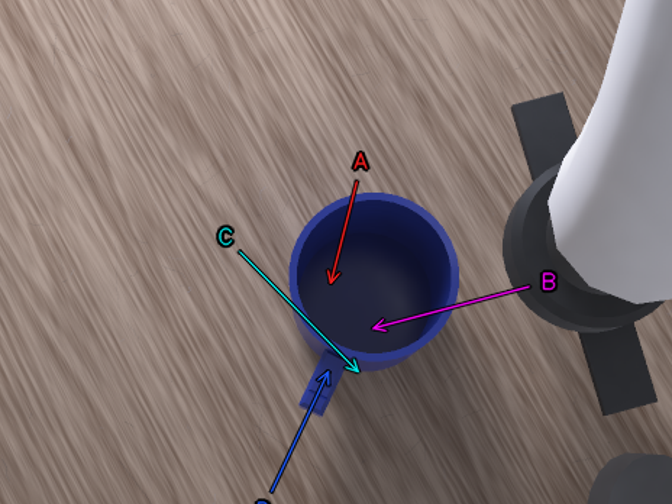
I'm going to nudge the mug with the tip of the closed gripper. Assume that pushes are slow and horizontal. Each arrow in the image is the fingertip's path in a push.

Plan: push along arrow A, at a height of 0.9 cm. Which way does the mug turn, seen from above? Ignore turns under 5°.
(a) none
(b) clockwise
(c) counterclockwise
c
